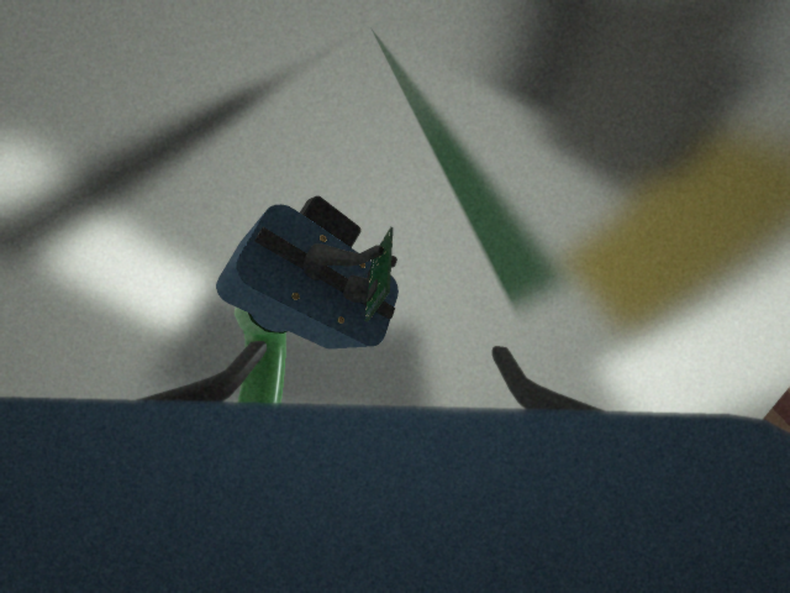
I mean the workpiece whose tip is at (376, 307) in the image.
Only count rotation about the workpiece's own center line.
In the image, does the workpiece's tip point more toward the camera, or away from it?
toward
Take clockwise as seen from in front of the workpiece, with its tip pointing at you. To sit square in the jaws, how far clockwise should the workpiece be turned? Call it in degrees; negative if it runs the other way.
16
